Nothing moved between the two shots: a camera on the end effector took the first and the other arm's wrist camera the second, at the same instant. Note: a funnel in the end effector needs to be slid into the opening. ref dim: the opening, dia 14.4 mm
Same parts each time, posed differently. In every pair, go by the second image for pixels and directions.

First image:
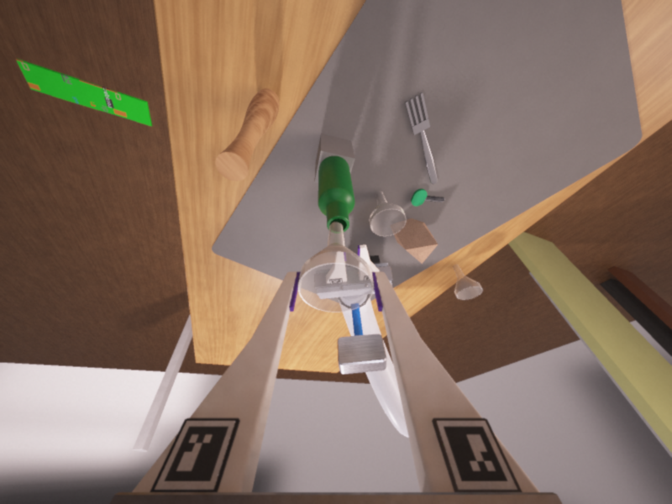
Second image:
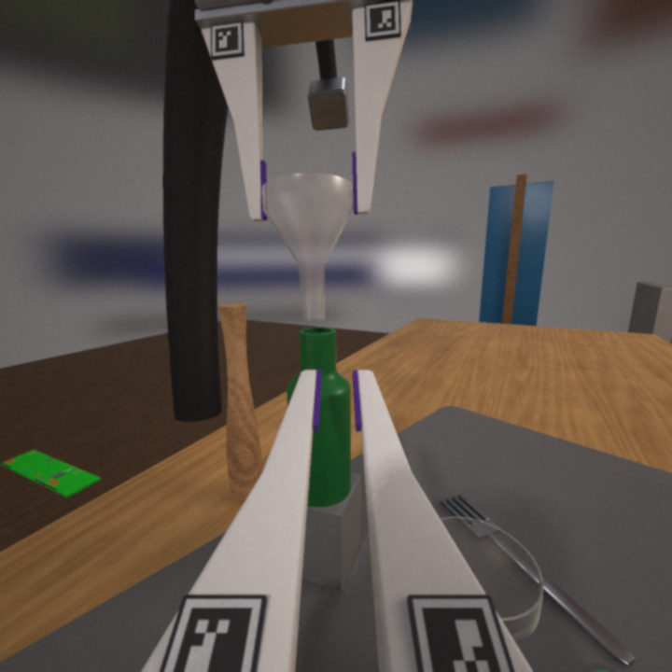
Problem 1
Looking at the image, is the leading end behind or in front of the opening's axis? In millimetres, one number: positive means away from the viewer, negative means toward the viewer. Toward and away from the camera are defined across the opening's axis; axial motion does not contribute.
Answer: 2.4
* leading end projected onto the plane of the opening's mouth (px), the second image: (314, 329)

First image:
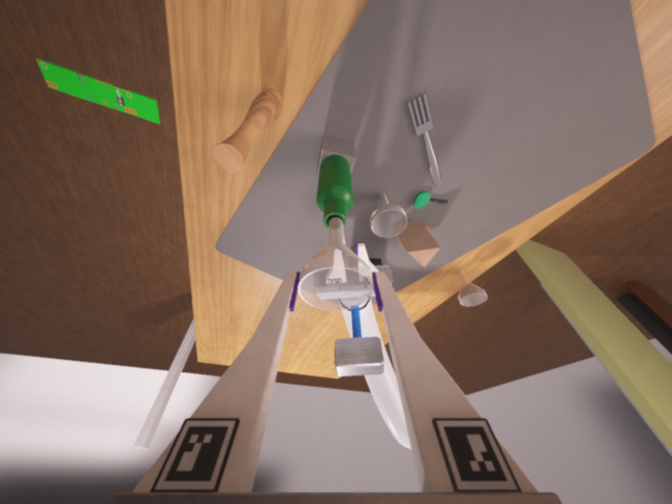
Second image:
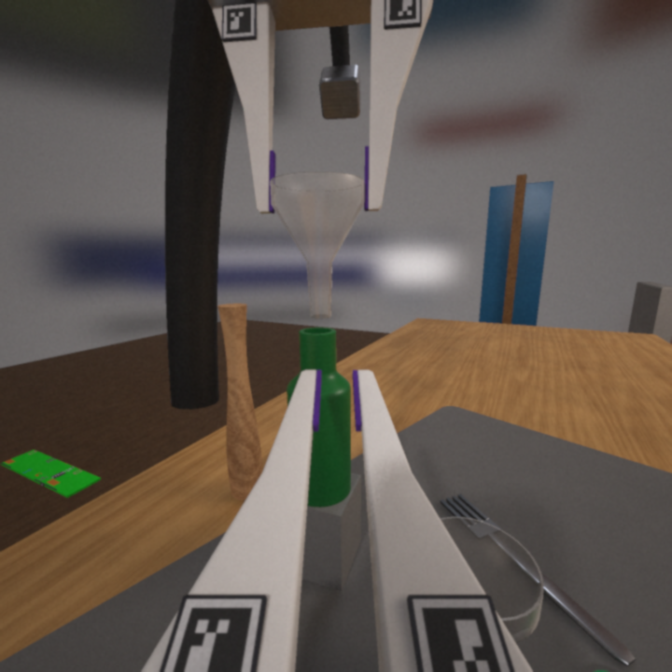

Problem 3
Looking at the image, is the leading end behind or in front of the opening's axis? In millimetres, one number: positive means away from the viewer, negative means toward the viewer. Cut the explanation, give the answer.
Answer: 3.9
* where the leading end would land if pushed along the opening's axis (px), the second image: (320, 329)

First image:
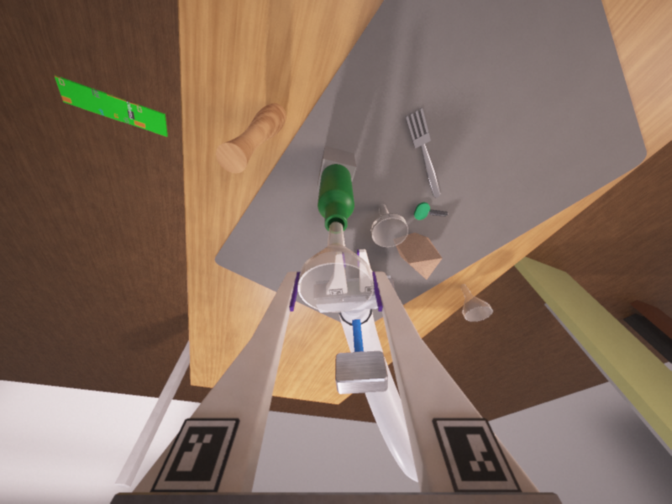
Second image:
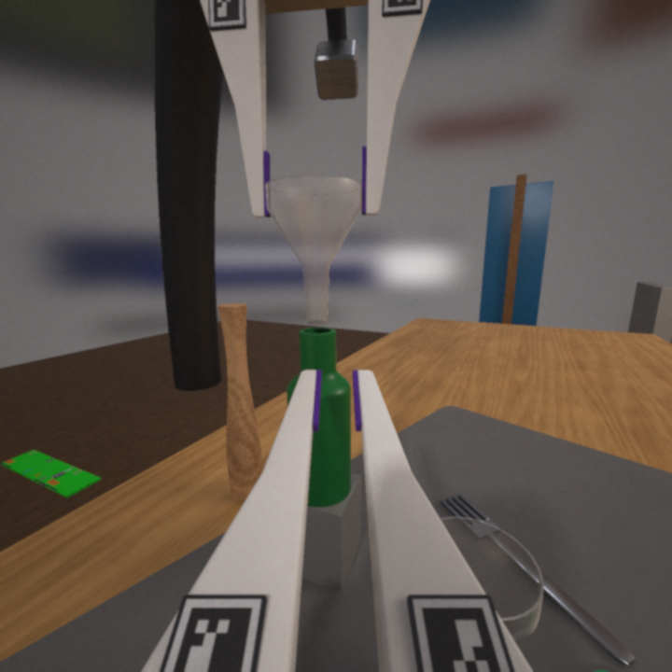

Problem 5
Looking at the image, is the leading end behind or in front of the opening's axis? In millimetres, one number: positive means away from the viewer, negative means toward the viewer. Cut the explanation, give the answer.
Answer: 0.0
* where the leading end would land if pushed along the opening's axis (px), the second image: (317, 330)
